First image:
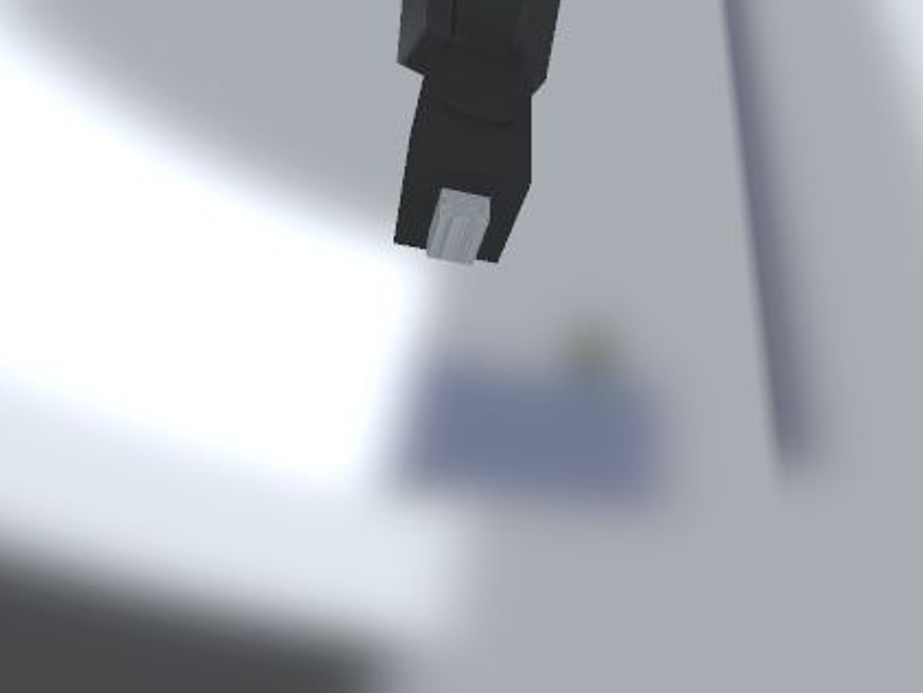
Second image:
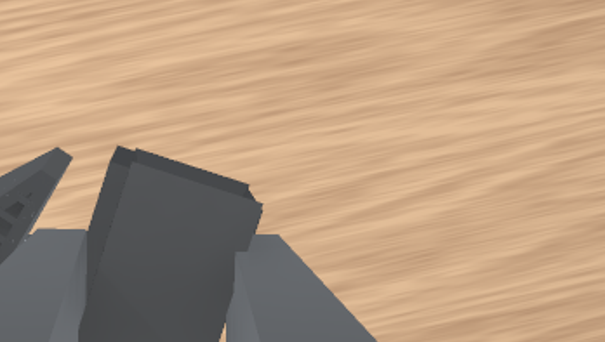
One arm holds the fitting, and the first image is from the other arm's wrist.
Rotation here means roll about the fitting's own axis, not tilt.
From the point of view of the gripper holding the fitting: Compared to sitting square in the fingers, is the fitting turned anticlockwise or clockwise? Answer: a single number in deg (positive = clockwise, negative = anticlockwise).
+16
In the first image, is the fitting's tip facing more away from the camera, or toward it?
toward
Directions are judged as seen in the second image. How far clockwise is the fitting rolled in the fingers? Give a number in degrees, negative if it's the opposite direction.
+16
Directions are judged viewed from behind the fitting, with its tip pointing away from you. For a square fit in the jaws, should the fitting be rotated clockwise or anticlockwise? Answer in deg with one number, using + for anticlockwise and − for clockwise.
+16
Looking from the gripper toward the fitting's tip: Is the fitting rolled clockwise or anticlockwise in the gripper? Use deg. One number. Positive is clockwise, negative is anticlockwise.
+16
